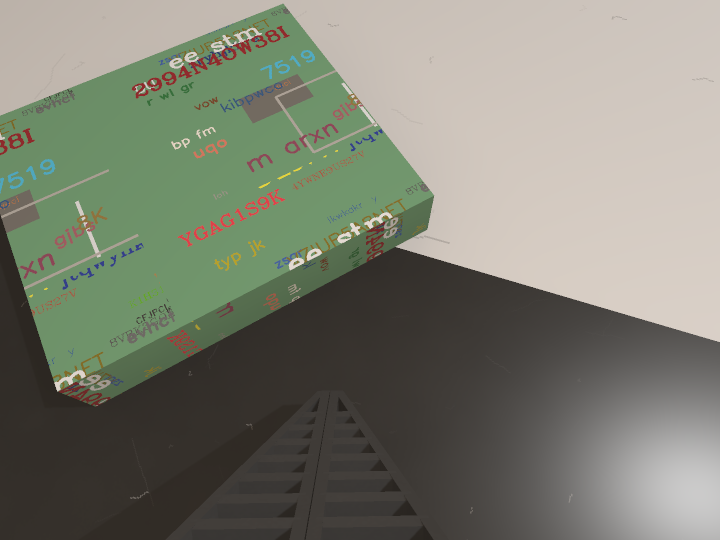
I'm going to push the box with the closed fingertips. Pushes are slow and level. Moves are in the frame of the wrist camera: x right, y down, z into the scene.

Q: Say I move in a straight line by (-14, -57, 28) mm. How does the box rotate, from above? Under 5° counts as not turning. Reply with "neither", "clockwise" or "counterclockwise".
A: counterclockwise

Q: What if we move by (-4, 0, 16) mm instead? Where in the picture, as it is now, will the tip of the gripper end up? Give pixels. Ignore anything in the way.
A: (320, 391)

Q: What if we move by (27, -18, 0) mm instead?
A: (428, 339)

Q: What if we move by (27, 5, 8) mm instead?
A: (427, 416)

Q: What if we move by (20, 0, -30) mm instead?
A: (416, 442)
